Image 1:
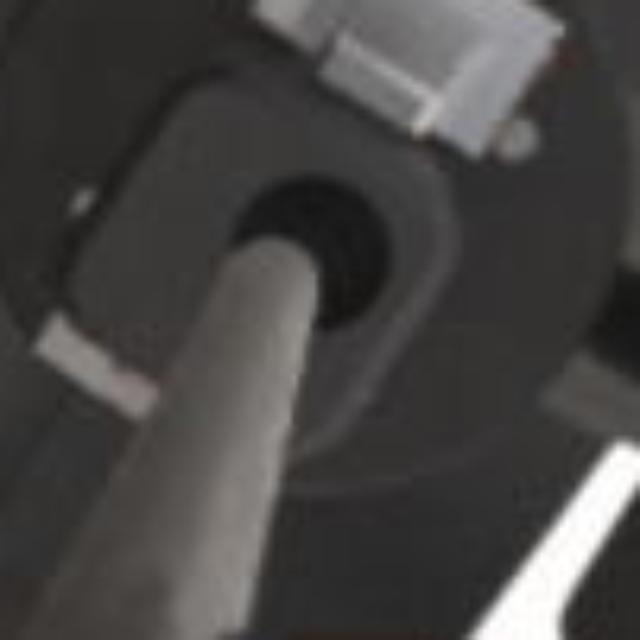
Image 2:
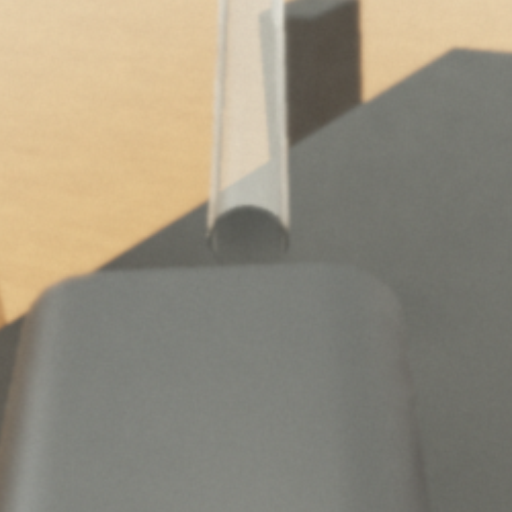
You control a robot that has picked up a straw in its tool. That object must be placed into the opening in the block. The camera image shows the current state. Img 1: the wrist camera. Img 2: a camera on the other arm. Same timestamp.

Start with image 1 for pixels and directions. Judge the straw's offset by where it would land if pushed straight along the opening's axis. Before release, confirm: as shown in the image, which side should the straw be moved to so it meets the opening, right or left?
Right
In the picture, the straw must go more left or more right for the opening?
More right
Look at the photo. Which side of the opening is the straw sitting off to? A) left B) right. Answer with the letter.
A
